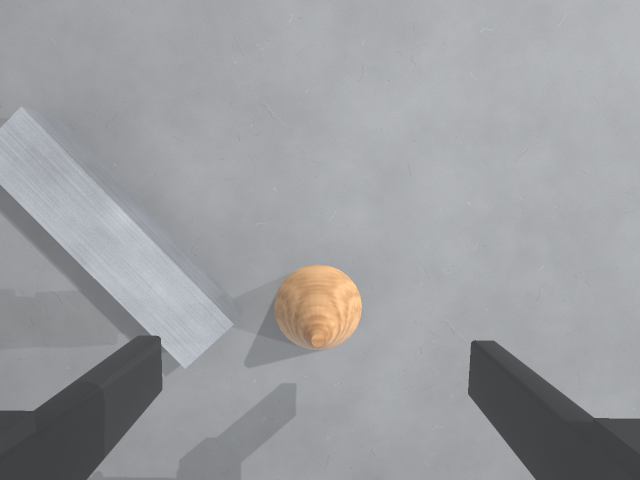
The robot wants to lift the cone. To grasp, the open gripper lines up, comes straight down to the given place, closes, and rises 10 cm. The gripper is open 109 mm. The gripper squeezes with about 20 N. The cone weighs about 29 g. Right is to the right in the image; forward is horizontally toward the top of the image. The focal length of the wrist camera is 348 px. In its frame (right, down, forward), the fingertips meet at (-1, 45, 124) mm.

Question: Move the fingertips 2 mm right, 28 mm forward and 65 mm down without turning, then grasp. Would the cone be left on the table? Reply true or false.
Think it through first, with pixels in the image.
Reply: Open fingertips: (218, 257) and (422, 260)
Their height above the table: 32 mm
Way in: clear.
Between the pads: nothing. They close 13 mm to the side of it.
Answer: true

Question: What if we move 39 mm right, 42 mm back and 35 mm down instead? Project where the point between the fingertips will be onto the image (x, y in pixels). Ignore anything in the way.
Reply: (399, 418)

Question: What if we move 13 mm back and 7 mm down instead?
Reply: (316, 389)

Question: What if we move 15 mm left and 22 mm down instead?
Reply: (281, 341)

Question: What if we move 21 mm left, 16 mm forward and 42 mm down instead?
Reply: (272, 292)

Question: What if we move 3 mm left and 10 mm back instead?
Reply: (308, 391)

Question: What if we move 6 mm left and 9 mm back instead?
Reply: (300, 389)

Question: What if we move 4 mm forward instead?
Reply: (316, 355)

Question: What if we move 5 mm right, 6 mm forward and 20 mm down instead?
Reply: (329, 330)
